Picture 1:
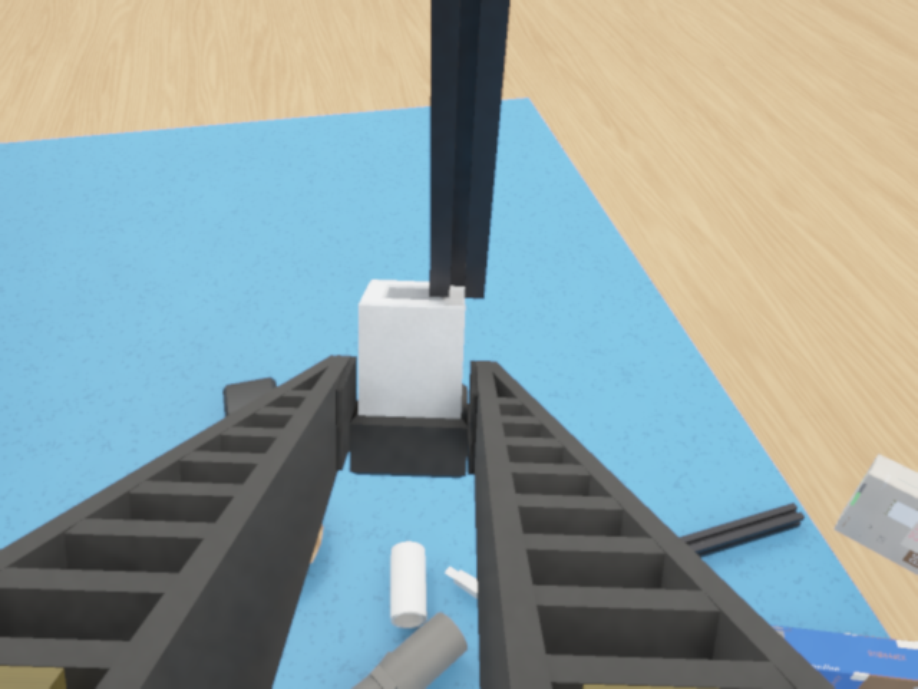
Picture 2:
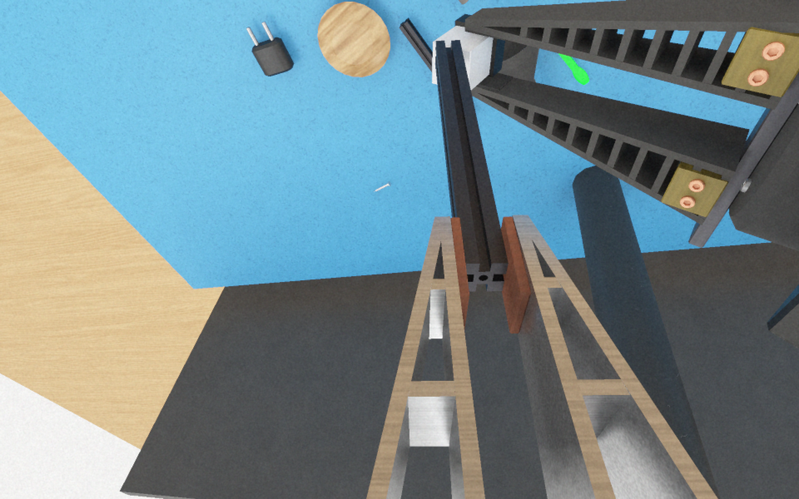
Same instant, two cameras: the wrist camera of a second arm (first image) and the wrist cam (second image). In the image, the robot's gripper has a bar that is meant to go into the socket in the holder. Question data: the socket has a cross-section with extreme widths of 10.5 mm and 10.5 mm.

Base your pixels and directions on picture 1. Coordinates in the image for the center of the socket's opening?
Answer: (415, 292)
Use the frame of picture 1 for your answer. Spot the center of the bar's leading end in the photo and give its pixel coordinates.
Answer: (457, 278)
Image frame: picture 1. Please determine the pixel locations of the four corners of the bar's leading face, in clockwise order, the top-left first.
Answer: (431, 257), (484, 260), (484, 299), (429, 296)
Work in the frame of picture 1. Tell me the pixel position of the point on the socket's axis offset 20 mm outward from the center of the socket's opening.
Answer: (417, 182)
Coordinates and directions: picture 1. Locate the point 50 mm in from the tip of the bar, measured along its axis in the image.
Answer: (469, 17)
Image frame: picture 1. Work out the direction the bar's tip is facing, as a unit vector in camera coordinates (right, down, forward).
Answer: [-0.04, 0.63, 0.78]
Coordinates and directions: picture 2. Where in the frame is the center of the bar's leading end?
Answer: (447, 52)
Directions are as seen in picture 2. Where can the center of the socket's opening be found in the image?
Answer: (450, 68)
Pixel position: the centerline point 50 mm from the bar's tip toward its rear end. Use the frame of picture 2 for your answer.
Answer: (457, 114)
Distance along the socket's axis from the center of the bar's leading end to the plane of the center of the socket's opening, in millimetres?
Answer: 3.0 mm
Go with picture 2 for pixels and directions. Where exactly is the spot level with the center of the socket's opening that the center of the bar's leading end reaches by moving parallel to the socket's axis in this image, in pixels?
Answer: (450, 49)
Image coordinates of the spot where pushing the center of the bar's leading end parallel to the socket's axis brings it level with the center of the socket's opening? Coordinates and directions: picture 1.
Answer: (457, 293)
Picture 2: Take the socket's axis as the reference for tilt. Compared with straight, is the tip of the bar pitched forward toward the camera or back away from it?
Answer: The tip is pitched back away from the camera.
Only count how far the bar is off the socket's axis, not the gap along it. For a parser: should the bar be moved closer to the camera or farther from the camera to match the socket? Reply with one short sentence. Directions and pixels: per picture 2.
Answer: It should be moved farther from the camera.
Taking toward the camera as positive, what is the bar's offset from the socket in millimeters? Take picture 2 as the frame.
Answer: 5.2 mm
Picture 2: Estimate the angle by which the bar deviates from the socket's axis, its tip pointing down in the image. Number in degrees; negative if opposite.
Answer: -22
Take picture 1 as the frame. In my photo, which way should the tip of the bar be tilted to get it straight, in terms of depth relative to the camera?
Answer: Toward the camera
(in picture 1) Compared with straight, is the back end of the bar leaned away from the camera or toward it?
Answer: Toward the camera
